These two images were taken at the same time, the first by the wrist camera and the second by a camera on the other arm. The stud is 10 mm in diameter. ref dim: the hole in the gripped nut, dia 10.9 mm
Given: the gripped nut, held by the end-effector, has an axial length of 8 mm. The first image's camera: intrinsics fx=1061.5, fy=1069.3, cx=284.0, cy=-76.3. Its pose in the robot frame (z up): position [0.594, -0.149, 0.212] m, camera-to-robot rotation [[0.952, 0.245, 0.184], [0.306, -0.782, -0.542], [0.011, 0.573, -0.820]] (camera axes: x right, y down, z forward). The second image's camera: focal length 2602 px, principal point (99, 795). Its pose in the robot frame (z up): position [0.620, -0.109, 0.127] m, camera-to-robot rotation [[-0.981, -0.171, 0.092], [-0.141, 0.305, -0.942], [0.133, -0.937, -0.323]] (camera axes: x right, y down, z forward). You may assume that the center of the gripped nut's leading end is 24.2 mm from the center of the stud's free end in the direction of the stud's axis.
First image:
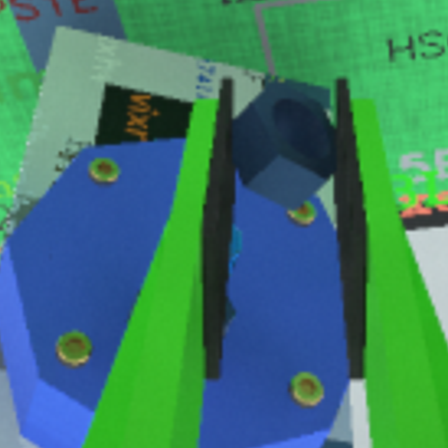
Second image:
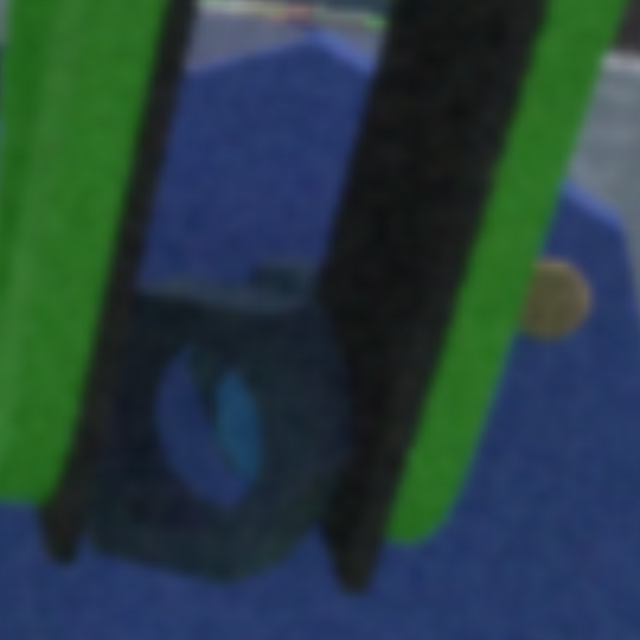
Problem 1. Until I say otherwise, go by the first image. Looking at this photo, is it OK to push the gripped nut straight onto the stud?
Not yet. Tilt the gripped nut's back end 18° left and 7° closer to the camera, pivoting on its leading end. Move the gripped nut 2.7 mm left and 3.2 mm farther from the camera. Then push it straight on.
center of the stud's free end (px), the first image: (215, 236)
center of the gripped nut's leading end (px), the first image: (267, 160)
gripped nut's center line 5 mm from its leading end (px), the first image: (287, 141)
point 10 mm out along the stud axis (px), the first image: (232, 198)
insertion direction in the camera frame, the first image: [-0.31, 0.78, 0.54]
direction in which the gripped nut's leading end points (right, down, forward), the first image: [-0.61, 0.67, 0.43]
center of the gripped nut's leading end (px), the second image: (236, 418)
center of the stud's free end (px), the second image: (283, 418)
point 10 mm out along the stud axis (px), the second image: (272, 443)
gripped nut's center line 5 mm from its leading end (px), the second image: (201, 429)
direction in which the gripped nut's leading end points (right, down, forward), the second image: [0.47, -0.25, 0.85]
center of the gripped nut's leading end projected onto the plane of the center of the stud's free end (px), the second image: (268, 360)
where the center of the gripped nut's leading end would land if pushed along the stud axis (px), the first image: (224, 257)

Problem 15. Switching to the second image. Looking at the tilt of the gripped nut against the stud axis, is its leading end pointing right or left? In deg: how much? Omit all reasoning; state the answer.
20° right

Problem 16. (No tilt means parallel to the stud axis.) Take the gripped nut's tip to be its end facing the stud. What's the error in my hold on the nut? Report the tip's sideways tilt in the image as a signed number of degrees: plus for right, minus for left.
20°
